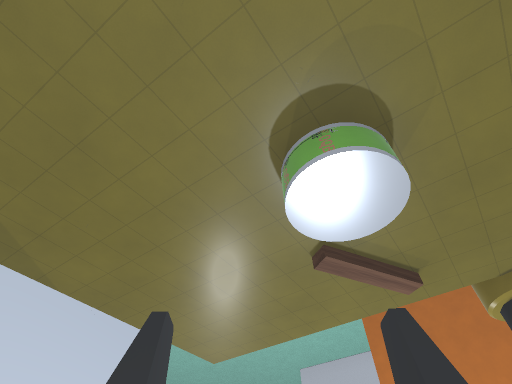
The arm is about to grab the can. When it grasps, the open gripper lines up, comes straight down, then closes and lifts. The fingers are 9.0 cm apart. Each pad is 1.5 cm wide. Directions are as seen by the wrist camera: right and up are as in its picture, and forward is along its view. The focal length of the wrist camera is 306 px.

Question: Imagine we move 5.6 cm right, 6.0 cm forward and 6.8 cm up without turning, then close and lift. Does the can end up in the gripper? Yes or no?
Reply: No

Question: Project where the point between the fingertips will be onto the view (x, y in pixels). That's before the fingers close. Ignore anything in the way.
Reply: (361, 166)

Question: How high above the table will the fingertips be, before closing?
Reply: 3.7 cm

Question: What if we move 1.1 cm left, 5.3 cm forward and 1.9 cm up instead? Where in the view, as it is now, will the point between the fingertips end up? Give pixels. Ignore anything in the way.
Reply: (253, 248)

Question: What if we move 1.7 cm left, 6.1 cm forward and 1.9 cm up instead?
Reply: (244, 246)

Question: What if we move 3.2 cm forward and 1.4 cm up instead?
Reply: (273, 265)

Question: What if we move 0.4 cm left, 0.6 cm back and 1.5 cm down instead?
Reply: (270, 361)

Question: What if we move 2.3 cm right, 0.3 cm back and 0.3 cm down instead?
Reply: (335, 326)

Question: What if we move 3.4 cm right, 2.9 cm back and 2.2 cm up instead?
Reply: (389, 285)

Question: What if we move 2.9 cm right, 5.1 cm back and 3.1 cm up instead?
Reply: (404, 277)

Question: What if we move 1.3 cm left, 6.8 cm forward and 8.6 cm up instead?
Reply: (249, 139)
